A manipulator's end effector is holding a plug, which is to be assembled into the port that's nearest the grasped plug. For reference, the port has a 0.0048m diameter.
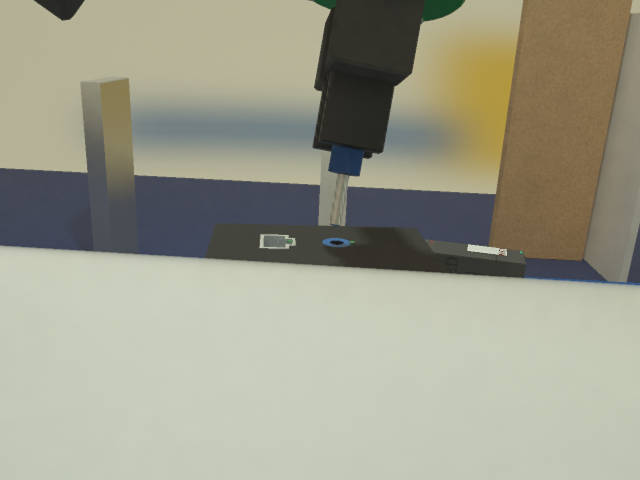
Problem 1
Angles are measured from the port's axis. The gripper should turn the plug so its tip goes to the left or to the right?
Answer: So the tip goes to the right.
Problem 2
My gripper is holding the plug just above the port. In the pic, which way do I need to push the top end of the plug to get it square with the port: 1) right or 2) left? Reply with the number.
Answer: 2
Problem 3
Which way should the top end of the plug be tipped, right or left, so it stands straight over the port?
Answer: It should be tipped left.
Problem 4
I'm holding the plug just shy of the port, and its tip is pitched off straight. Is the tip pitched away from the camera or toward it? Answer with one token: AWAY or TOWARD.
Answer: TOWARD
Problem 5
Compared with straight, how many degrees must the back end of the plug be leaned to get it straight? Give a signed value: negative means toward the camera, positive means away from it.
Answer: -18°
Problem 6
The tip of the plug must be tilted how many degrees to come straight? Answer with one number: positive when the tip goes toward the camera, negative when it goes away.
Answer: -18°
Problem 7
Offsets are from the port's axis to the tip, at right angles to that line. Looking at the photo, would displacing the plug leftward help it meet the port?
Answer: No
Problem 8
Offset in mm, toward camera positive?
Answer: -3 mm
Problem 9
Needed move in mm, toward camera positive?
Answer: 3 mm
